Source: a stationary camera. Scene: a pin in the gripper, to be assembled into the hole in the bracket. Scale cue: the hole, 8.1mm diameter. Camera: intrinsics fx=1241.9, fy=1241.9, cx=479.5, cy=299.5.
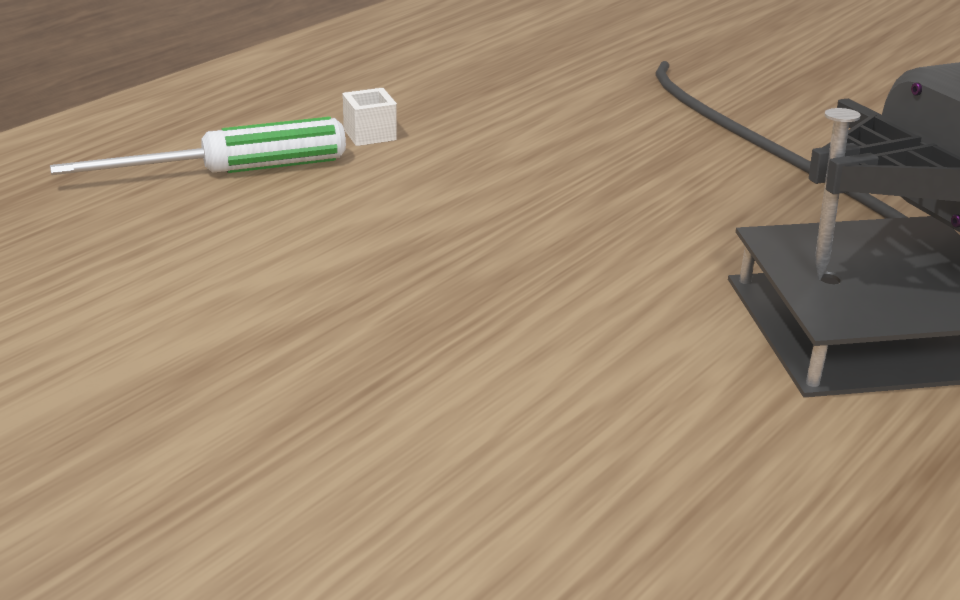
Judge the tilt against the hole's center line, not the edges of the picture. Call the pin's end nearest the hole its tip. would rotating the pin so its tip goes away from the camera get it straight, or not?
yes

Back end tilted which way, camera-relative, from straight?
Away from the camera.

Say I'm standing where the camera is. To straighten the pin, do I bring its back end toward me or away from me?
Toward

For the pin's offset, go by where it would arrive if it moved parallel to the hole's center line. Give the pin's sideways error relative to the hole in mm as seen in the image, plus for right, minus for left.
-3.8 mm

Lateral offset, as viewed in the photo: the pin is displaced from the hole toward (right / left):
Left

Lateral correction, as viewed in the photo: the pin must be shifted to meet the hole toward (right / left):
Right

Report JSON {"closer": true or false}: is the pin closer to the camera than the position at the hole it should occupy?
{"closer": true}

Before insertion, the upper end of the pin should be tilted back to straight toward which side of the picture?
Right
